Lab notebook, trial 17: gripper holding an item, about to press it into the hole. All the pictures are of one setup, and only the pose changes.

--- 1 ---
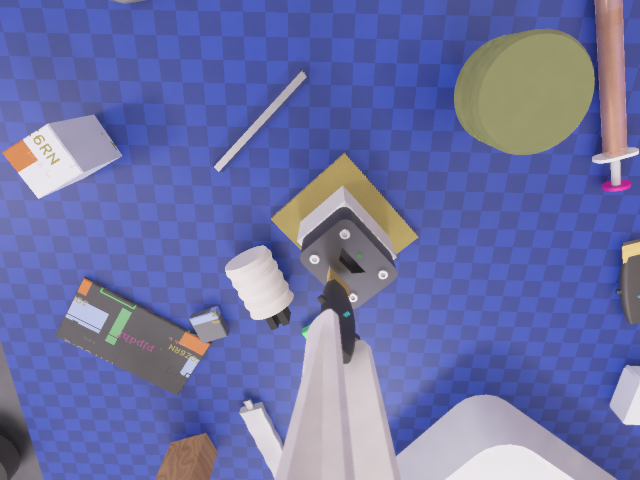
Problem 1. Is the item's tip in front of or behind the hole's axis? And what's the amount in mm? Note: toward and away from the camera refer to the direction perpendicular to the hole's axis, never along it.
4.6 mm behind

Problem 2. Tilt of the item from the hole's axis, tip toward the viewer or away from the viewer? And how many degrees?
0°

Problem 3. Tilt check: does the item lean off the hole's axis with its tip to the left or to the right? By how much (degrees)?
0°

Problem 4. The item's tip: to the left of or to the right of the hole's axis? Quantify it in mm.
5.9 mm left

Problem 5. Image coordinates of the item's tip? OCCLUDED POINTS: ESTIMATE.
(336, 278)

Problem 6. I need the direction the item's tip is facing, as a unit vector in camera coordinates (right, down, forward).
[0.02, -0.37, 0.93]

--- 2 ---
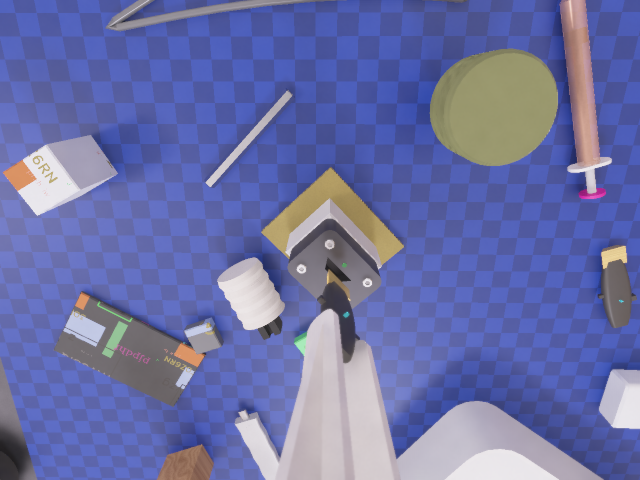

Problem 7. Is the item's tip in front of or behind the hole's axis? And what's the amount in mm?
0.0 mm

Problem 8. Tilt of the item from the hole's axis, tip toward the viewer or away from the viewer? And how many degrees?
0°

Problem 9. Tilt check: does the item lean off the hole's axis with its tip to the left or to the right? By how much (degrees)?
0°

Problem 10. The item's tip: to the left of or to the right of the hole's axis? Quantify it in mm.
0.0 mm

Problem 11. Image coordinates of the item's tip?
(336, 281)

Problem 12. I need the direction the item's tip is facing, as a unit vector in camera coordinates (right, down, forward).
[0.02, -0.34, 0.94]

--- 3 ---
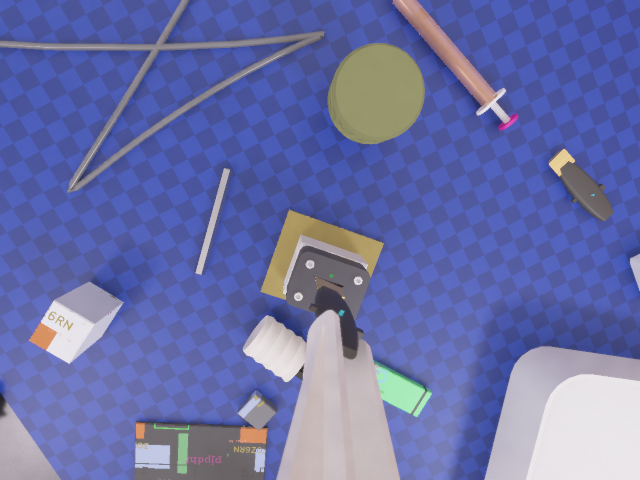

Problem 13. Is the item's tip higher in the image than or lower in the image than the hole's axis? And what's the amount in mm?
6.8 mm higher

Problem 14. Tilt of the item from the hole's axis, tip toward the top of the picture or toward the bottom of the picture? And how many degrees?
9° up

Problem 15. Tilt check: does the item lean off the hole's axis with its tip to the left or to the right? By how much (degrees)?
2° left

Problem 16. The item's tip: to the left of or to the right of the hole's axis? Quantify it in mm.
2.4 mm left

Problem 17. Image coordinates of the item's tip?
(326, 285)

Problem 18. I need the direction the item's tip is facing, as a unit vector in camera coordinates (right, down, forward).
[-0.09, -0.30, 0.95]
